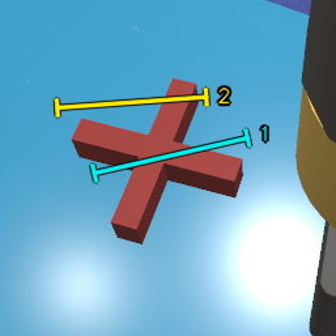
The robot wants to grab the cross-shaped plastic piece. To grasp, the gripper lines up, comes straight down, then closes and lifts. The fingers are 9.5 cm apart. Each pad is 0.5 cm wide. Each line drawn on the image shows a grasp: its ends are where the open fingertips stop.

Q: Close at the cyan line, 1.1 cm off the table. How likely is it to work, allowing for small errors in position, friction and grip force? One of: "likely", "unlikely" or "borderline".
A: likely
